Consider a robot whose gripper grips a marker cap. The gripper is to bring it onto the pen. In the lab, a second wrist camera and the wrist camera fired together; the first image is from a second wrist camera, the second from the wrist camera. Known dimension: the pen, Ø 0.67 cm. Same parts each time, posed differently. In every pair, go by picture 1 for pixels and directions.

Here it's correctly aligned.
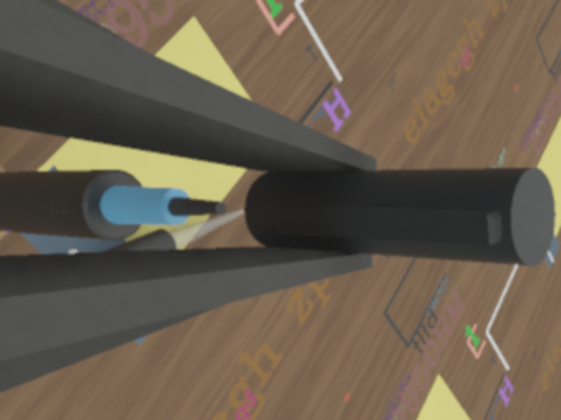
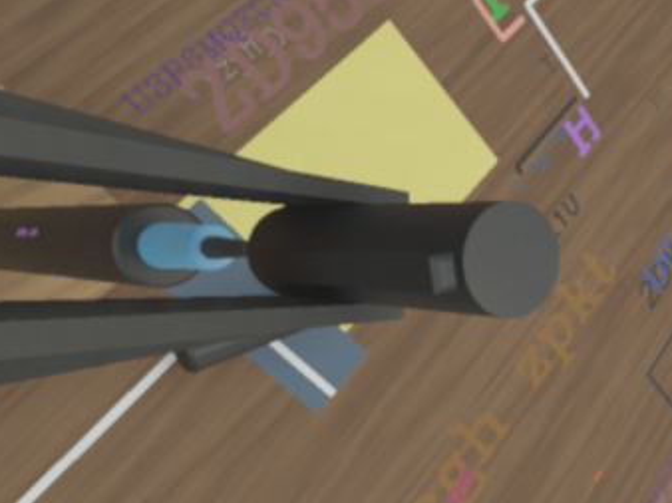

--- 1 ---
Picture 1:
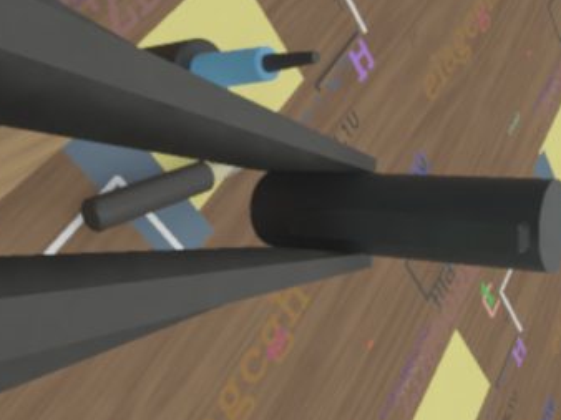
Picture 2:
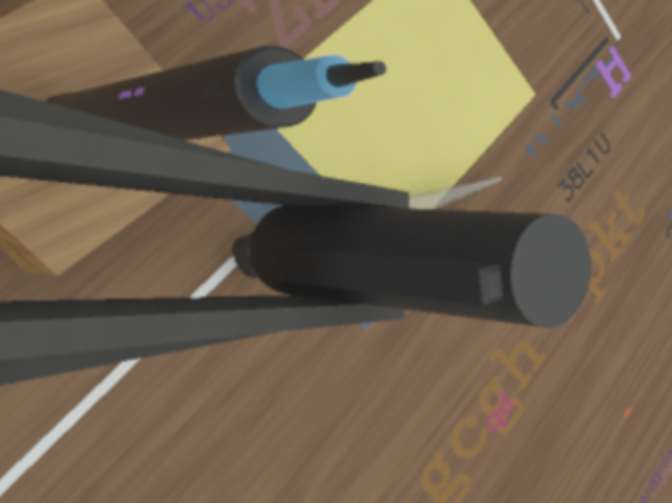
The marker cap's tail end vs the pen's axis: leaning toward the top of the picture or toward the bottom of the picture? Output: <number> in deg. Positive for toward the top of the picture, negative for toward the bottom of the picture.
-3
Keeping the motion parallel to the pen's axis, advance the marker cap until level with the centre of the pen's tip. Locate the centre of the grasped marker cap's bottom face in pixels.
(248, 207)
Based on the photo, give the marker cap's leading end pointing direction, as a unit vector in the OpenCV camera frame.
[-0.86, -0.06, 0.50]

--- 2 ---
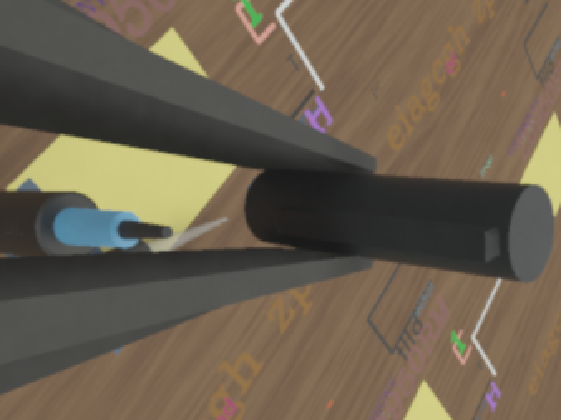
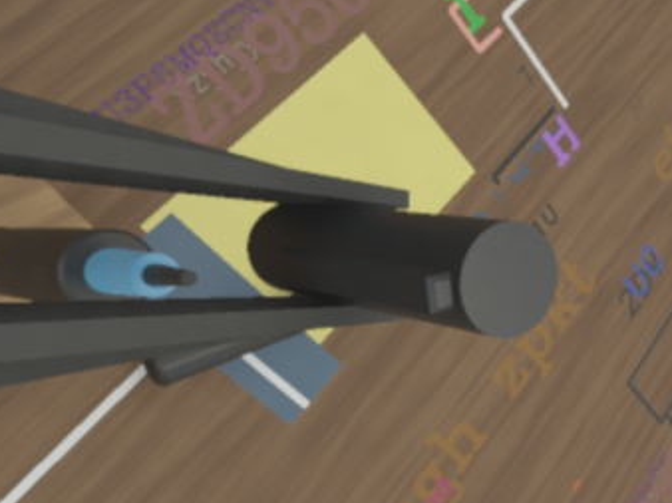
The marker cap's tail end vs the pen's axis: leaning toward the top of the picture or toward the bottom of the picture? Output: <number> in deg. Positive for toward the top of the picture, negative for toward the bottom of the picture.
-3
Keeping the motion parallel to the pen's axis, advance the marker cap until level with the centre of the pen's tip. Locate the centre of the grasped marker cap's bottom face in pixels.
(190, 203)
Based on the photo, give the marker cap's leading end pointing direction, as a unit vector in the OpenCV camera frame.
[-0.80, -0.08, 0.60]
